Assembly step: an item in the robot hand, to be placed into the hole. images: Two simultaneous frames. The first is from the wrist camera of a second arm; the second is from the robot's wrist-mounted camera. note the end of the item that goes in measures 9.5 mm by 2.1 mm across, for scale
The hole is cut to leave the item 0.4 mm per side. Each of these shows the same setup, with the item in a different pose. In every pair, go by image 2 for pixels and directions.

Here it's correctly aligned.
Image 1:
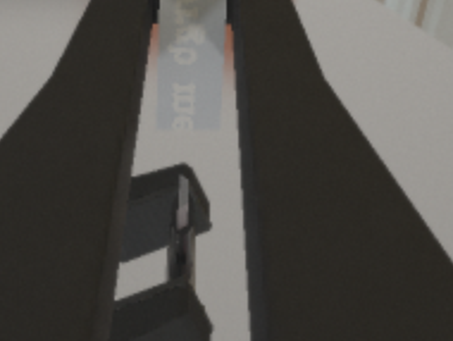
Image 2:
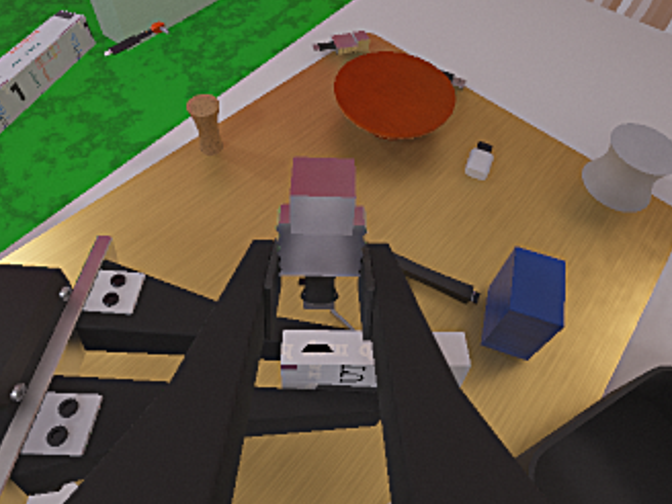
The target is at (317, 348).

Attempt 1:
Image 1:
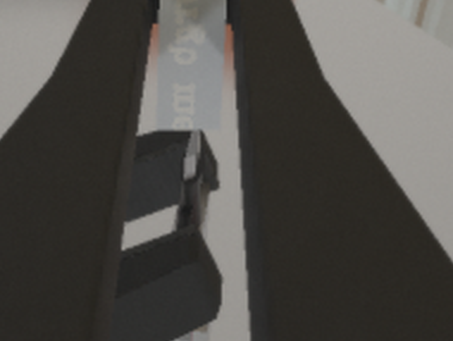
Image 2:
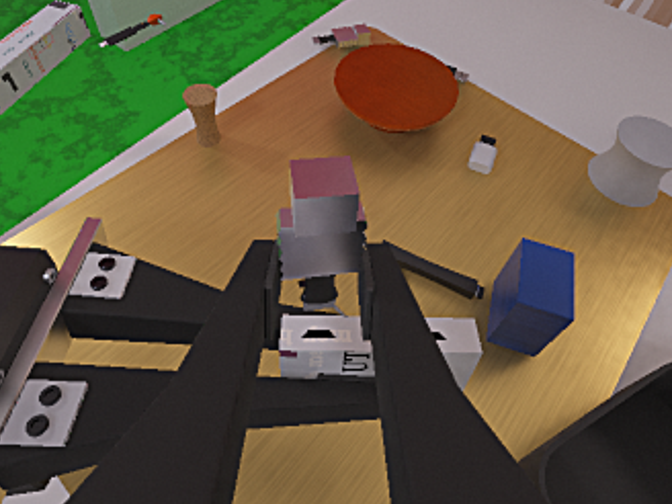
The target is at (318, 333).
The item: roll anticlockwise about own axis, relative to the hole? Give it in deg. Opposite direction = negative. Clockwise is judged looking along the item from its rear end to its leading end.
9
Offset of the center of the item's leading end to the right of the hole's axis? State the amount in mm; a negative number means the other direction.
-0.4
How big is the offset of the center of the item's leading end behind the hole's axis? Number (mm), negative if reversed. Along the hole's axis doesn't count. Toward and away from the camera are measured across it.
1.8
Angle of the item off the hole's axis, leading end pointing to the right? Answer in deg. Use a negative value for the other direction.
0
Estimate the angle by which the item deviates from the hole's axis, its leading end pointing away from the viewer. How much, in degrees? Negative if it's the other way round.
1
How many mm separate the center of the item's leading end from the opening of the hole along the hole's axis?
13.2 mm

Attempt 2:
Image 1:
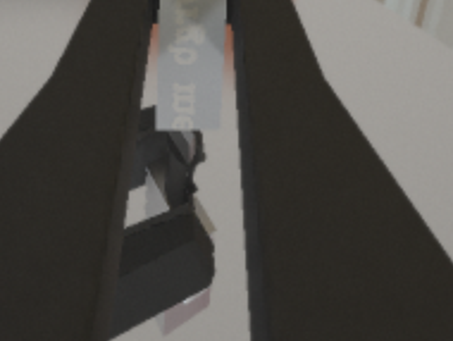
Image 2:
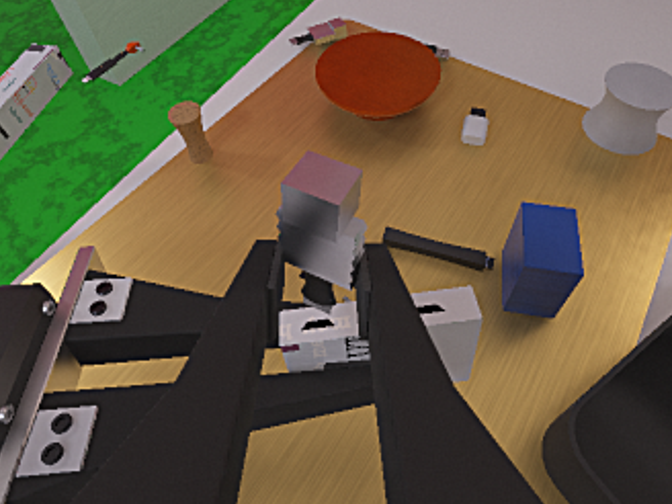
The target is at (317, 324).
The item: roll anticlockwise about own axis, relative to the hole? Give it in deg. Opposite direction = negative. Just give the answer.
-31
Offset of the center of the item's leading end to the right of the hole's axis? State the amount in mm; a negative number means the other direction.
1.3
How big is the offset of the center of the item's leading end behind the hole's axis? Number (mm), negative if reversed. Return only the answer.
-0.7
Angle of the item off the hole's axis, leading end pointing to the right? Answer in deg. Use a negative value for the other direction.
-7
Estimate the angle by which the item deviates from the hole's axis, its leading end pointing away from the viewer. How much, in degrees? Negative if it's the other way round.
2
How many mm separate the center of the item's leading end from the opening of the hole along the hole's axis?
11.0 mm

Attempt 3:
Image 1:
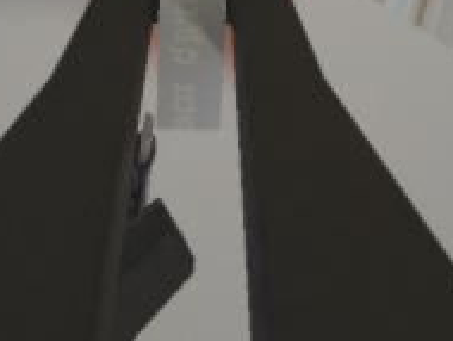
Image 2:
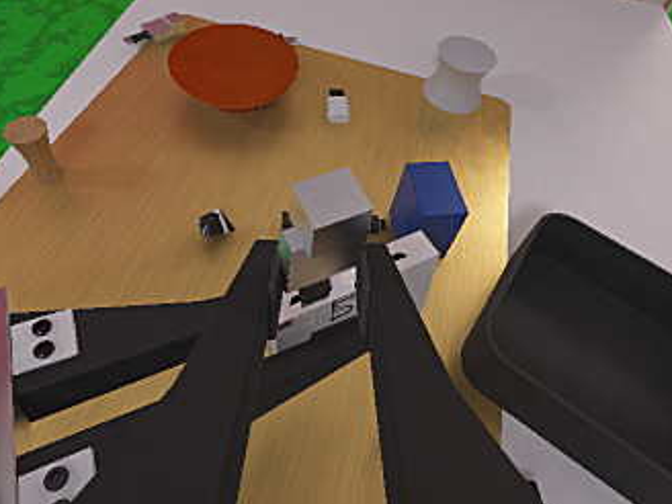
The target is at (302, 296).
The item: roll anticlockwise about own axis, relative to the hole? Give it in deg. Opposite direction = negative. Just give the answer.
-1
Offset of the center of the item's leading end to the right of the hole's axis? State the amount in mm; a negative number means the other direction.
3.3
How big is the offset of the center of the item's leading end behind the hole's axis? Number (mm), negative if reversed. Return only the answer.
-7.4
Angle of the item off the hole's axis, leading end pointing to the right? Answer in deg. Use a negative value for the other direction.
-4
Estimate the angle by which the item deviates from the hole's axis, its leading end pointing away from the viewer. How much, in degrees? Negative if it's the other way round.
8
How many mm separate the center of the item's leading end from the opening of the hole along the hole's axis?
9.4 mm

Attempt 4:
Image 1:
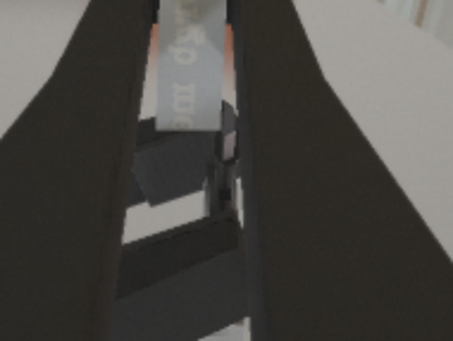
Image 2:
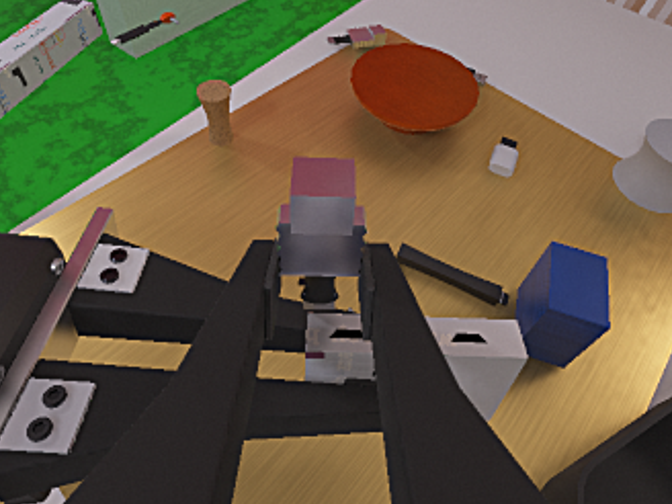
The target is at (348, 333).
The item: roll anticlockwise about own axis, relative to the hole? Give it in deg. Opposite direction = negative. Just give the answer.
1
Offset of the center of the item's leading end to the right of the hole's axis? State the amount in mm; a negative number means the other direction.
-9.3
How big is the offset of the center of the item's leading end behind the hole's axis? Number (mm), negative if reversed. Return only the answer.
8.2
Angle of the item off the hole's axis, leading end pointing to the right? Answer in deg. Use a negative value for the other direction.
0
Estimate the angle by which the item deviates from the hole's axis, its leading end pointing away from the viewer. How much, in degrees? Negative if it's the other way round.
2
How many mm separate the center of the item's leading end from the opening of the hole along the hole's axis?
0.2 mm

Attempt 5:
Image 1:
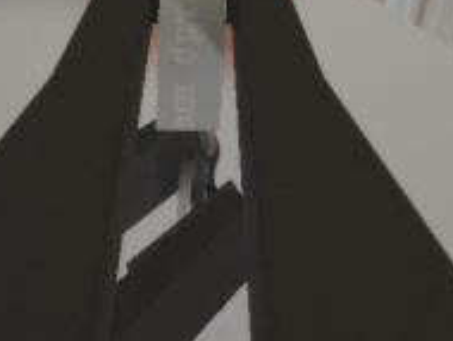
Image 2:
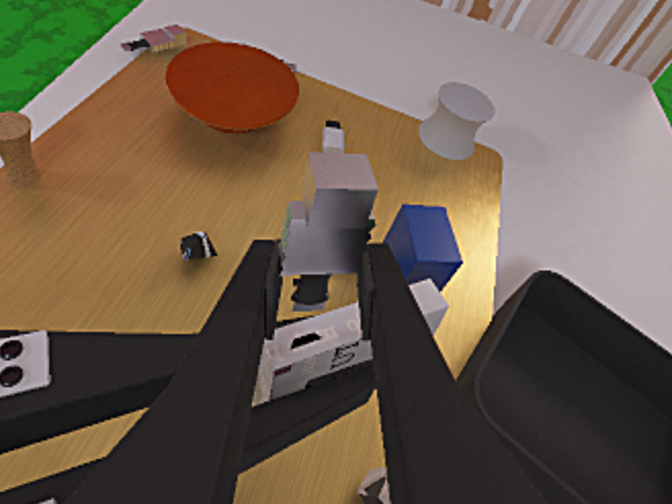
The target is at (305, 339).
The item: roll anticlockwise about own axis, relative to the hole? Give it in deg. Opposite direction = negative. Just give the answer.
-15
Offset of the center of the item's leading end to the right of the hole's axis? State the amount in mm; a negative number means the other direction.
-1.5
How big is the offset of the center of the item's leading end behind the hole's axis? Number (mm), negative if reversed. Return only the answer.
4.6
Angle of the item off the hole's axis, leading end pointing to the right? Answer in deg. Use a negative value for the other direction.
-1
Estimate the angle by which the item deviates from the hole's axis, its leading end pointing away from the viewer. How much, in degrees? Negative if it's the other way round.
0
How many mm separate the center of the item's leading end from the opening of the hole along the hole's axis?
9.3 mm
